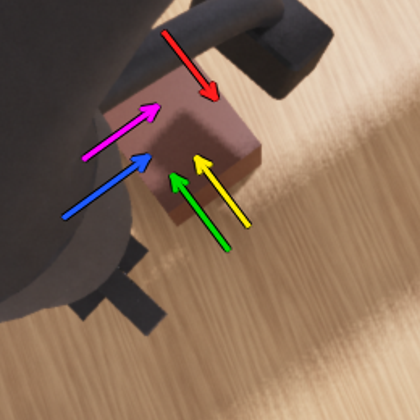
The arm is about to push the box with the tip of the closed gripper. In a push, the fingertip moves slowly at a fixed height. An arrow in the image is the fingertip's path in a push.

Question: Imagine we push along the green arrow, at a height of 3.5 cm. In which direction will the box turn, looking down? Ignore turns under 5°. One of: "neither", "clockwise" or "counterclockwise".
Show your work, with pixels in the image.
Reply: The push goes from (227, 249) to (173, 176).
In the image, it goes mostly up.
The center of mass is at (180, 138). Projected to the push's height, it's at (177, 132).
The push's line passes left of the center of mass.
Pushing up, left of the center of mass, turns it clockwise.
Answer: clockwise
